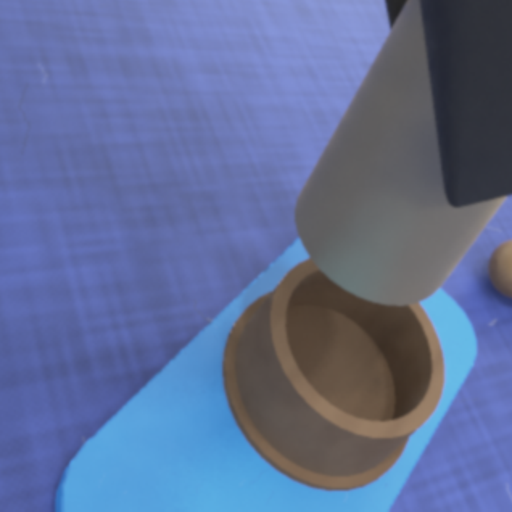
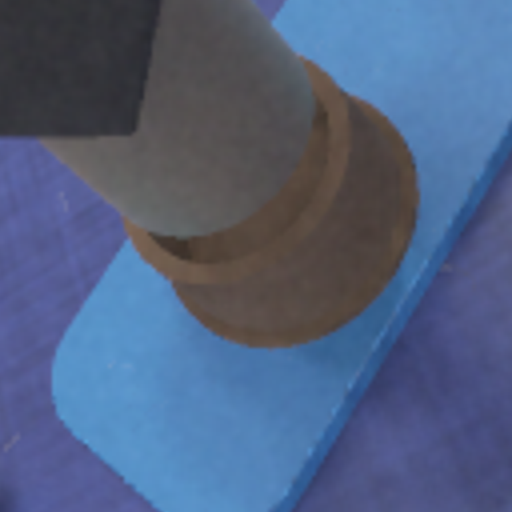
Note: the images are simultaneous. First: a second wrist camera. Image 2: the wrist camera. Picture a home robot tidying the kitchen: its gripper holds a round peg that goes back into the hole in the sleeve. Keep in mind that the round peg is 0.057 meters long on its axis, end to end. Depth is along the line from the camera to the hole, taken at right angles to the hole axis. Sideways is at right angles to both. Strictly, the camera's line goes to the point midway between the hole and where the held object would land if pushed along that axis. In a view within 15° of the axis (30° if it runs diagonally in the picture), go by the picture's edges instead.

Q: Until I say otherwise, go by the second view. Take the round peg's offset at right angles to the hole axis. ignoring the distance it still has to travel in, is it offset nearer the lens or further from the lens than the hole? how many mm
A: nearer the lens, 11.1 mm
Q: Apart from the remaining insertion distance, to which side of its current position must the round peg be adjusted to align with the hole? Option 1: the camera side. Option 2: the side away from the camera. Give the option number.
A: 2
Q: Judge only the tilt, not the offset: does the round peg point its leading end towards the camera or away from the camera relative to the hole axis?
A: away
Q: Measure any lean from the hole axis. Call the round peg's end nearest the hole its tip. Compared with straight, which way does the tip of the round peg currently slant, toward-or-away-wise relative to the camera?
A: Away from the camera
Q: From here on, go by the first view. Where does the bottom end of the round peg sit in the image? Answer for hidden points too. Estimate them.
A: [369, 240]
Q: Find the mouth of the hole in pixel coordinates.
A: [361, 339]
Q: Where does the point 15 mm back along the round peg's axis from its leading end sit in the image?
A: [404, 186]
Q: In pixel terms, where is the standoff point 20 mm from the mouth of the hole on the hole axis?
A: [415, 281]
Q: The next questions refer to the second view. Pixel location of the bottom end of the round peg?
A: [207, 132]
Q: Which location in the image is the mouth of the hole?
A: [229, 160]
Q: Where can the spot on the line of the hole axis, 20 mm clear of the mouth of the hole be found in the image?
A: [153, 90]
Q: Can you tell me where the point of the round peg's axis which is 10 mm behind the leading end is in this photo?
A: [171, 95]
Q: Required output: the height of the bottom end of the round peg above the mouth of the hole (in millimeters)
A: 18.4
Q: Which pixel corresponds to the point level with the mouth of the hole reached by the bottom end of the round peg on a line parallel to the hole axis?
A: [278, 197]
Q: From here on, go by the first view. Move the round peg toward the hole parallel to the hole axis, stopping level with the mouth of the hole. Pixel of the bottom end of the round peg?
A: [322, 294]
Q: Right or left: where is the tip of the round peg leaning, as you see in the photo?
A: right
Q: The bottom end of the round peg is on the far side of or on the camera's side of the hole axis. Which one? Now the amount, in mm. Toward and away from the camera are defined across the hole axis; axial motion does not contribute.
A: 1.2 mm to the far side
